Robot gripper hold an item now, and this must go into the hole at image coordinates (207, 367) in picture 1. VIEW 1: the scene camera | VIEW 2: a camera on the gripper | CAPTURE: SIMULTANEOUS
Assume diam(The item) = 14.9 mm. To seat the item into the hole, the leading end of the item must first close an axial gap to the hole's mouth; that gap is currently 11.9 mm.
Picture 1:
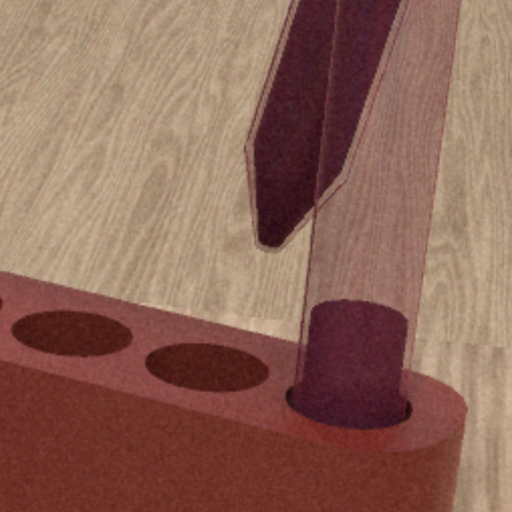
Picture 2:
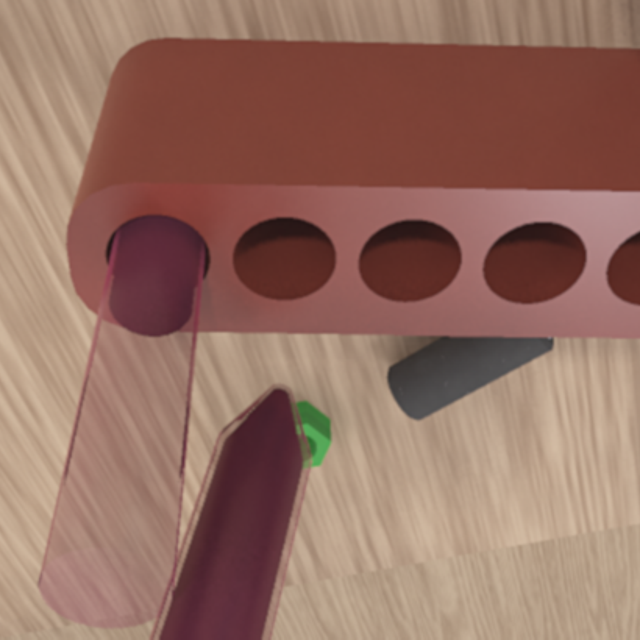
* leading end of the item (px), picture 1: (267, 247)
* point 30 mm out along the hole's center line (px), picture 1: (228, 154)
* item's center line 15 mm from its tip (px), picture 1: (299, 150)
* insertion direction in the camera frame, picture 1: [-0.07, 0.92, 0.39]
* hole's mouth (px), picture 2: (284, 260)
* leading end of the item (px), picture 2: (281, 391)
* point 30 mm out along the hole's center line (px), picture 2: (286, 390)
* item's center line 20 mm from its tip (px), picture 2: (254, 486)
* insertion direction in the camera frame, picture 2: [-0.01, -0.60, 0.80]
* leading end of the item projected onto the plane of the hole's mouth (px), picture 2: (280, 343)
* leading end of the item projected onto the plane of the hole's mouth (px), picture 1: (258, 326)

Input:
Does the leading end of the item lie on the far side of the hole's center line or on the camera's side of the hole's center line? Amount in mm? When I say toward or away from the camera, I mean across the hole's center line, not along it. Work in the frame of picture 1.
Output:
16.6 mm to the far side

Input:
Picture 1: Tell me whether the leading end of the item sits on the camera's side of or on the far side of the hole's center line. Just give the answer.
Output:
far side

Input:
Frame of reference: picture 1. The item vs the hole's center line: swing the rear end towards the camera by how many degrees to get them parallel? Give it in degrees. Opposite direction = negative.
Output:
-3

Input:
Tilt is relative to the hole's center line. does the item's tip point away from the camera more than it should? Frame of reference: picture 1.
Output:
yes

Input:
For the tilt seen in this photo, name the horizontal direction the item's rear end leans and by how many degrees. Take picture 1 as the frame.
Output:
Right, 11°

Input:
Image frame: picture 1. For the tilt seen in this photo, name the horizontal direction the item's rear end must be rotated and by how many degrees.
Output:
Left, 11°

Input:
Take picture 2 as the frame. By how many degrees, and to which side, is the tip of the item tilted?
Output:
12° to the right
